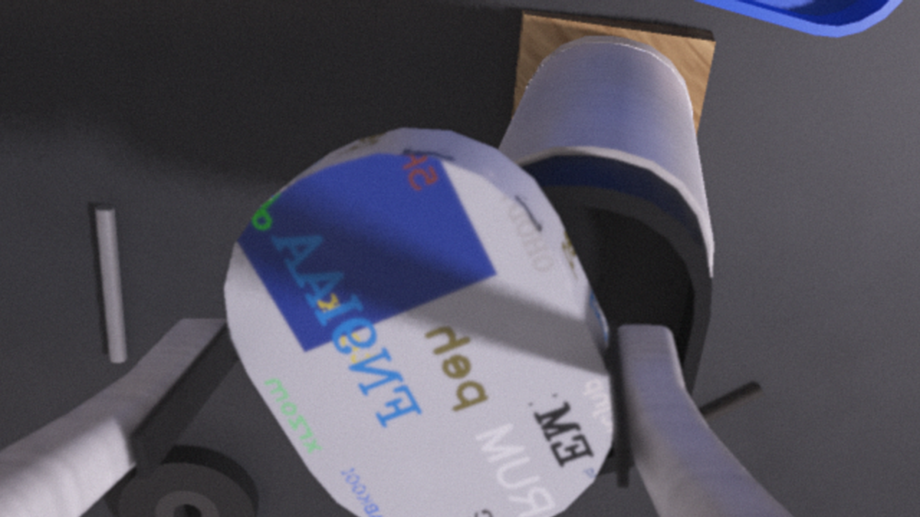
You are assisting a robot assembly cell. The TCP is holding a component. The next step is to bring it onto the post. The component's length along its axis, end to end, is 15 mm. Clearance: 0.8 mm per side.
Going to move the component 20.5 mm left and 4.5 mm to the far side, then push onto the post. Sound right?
Not yet. That move goes the wrong way. Swing the component's tail end 4 degrees to the far side, pivoting on its leading end. Roll it 31 degrees clockwise, as seen from its tail end. Move the component 20.5 mm right and 4.5 mm to the far side. Then push it straight on.
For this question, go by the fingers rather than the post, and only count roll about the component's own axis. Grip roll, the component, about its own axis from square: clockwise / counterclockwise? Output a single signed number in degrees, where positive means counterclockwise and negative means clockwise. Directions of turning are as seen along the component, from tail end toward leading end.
25
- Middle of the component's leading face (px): (441, 324)
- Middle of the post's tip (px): (574, 343)
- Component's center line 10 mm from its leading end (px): (428, 354)
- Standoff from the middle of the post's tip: 13.1 mm
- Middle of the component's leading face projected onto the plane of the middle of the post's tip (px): (457, 286)
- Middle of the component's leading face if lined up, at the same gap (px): (568, 385)
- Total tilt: 4 degrees
